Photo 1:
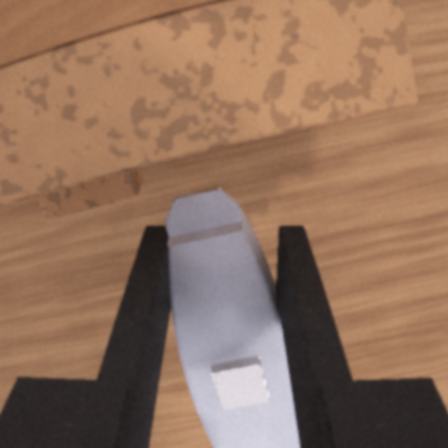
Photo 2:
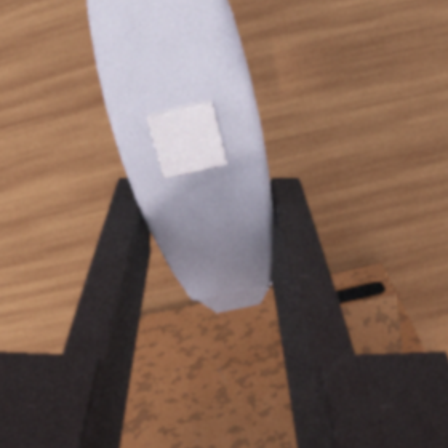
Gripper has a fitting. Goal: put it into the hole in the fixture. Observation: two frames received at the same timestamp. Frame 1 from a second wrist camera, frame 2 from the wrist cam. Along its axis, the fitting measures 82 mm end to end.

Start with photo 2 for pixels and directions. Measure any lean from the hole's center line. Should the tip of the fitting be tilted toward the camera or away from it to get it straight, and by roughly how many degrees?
Toward the camera, 3°
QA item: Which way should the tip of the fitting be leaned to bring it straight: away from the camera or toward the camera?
The tip should be leaned 3° toward the camera.
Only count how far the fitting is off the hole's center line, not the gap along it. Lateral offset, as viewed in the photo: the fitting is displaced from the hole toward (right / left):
Left
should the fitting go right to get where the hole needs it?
yes
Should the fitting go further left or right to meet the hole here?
right
